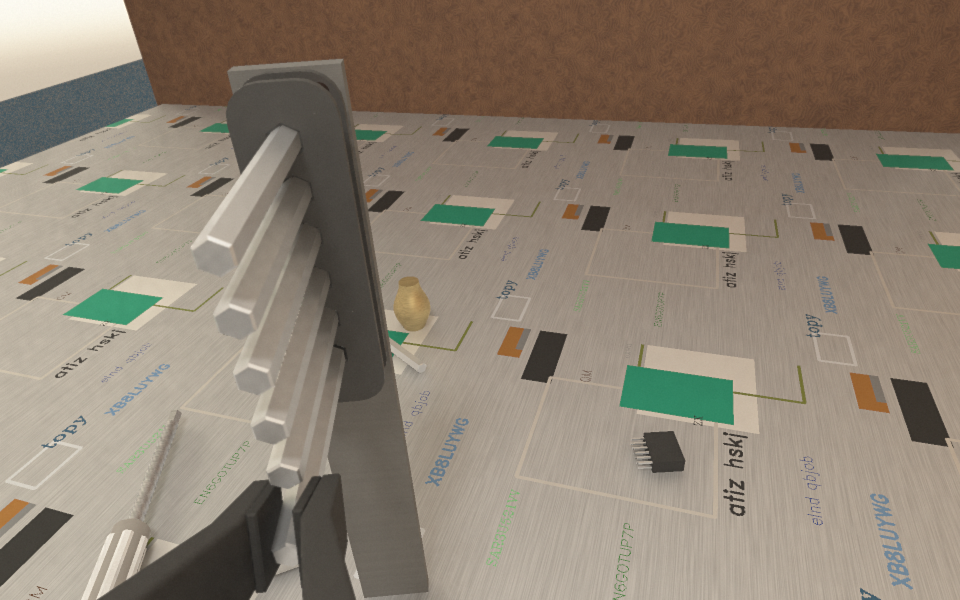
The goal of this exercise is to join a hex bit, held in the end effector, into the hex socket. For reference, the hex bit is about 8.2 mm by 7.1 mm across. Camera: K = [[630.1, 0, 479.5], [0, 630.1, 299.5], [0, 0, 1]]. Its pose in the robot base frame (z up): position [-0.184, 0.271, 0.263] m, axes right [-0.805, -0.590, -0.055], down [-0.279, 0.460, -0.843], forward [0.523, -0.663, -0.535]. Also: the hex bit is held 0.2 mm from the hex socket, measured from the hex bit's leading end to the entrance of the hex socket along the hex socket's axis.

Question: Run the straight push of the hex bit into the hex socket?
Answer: Yes. It's lined up and straight, so push it straight in.
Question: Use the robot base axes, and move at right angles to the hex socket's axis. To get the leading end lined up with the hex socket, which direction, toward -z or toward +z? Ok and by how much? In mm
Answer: -z, 0.2 mm
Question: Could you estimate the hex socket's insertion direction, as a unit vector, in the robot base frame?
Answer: [0.64, -0.77, 0.00]
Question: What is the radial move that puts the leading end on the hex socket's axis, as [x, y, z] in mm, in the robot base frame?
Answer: [0.1, 0.1, -0.2]
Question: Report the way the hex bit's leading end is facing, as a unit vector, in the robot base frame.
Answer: [0.64, -0.77, 0.00]
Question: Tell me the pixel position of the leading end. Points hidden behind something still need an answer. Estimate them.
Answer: (333, 355)
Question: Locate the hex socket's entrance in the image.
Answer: (332, 355)
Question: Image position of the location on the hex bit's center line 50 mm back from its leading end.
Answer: (306, 479)
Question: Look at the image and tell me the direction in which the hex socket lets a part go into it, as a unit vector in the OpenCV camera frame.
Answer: [-0.06, -0.53, 0.84]
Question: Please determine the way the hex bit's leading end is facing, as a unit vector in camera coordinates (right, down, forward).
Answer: [-0.07, -0.53, 0.84]
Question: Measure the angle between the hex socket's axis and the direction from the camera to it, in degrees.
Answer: 38 degrees
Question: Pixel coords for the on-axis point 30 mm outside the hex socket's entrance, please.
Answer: (318, 422)
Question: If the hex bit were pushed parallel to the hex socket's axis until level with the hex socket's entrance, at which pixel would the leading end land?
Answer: (333, 355)
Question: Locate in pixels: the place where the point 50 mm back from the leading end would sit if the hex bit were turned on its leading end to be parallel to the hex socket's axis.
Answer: (306, 479)
